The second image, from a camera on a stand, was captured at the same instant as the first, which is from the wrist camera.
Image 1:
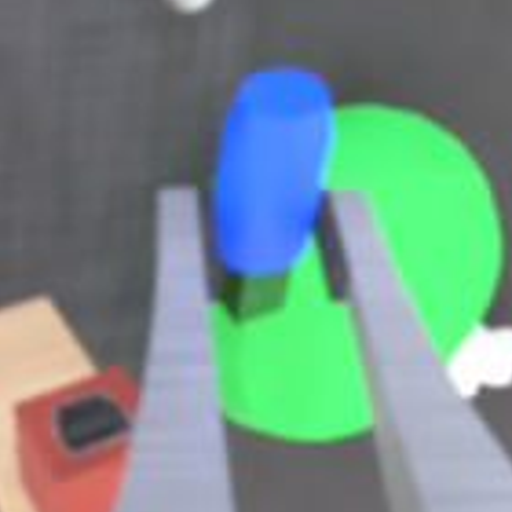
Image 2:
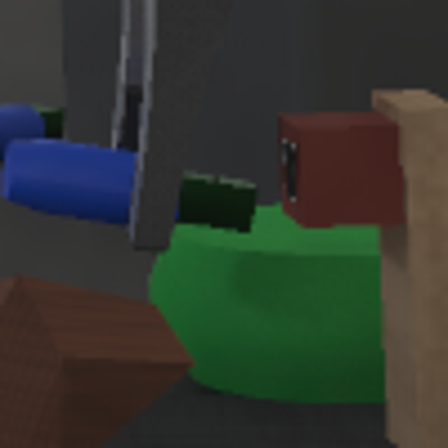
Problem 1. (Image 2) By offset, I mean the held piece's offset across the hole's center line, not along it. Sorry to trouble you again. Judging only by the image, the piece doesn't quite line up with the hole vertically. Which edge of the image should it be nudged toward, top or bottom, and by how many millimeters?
Top, 5.4 mm
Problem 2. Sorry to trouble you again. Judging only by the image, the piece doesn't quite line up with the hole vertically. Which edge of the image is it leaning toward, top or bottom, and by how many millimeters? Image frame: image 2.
Bottom, 5.4 mm
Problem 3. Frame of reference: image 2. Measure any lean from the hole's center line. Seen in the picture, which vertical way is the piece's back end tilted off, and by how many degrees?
Up, 11.2°
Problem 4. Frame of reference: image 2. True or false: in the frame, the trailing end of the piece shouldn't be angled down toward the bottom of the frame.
False
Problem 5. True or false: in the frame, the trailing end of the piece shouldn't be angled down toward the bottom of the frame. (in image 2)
False
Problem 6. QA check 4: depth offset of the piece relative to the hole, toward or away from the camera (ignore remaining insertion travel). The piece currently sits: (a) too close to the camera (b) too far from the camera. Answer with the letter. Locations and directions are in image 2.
b
